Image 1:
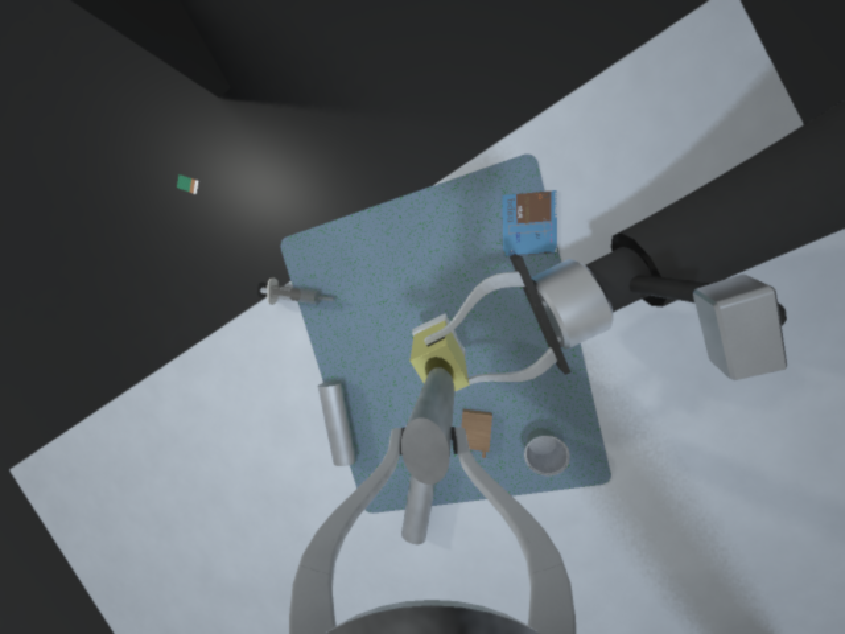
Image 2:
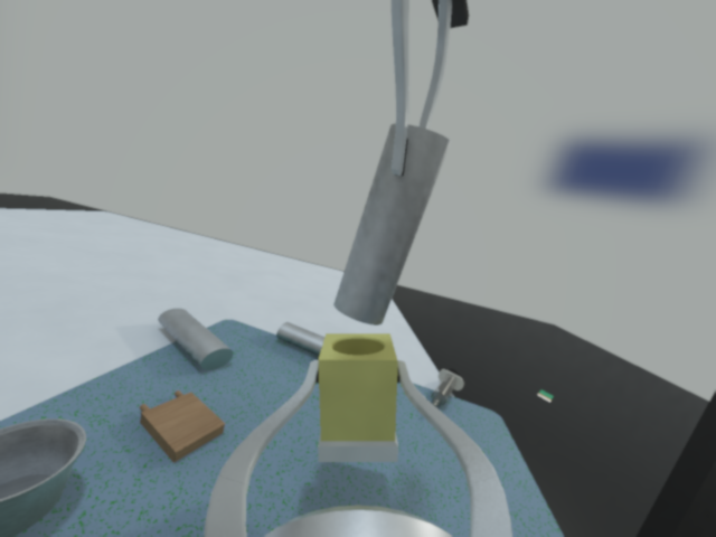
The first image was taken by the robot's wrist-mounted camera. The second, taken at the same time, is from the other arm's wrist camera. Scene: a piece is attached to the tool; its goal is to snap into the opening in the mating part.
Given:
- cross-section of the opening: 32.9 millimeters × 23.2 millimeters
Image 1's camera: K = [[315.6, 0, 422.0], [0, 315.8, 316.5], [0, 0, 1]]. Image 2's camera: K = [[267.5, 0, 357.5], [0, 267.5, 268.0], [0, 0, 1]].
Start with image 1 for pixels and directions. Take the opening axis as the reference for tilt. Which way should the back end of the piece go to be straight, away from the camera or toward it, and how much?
Away from the camera, 18 degrees.
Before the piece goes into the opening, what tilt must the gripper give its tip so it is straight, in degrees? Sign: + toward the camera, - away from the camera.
+18°
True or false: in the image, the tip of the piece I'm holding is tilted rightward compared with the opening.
True
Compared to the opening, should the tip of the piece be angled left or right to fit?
Left.
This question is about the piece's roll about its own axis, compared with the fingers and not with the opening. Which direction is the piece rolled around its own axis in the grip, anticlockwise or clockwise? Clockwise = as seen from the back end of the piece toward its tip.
anticlockwise
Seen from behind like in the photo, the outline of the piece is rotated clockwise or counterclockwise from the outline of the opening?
clockwise
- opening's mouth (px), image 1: x=440, y=373
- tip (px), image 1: x=440, y=387
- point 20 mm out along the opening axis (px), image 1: x=440, y=386
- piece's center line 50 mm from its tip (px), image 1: x=435, y=409
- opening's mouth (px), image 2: x=358, y=345
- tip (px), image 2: x=358, y=312
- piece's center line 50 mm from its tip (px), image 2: x=384, y=235
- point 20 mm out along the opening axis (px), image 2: x=358, y=314
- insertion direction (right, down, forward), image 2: [0.00, 0.98, 0.19]
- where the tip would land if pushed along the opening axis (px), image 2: x=358, y=344
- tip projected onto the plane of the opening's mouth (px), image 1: x=440, y=373
